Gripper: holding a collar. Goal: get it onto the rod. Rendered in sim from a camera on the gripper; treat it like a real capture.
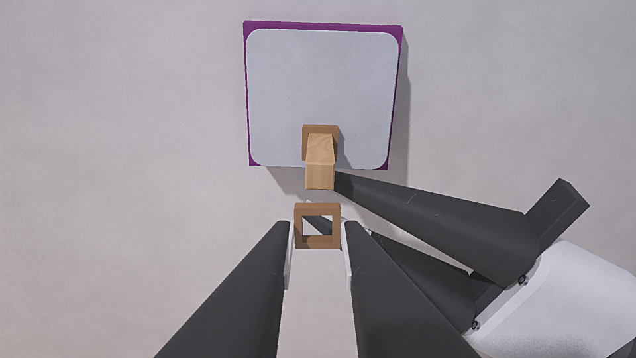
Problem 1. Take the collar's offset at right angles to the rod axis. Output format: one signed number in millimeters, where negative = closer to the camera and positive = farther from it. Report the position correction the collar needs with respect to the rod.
-19

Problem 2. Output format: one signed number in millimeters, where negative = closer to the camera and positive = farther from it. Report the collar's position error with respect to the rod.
19

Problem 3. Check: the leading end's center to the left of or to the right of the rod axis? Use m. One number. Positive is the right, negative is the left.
-0.001

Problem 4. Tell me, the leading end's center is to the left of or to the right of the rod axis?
Left

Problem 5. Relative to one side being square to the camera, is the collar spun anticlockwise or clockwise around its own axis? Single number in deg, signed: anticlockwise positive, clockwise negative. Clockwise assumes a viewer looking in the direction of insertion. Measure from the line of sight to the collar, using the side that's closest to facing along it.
0.0

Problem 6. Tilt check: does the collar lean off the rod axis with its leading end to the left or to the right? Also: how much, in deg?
0.4° left
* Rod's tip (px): (319, 177)
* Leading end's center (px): (317, 222)
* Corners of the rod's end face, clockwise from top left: (307, 164), (333, 165), (332, 189), (306, 188)
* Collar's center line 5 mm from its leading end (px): (317, 228)
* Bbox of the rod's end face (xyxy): [306, 164, 333, 189]
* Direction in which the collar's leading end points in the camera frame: [0.00, -0.36, 0.93]
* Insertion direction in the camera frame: [0.01, -0.38, 0.92]
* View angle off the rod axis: 22.3°
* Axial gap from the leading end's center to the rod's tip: 0.004 m
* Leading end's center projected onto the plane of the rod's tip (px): (317, 218)
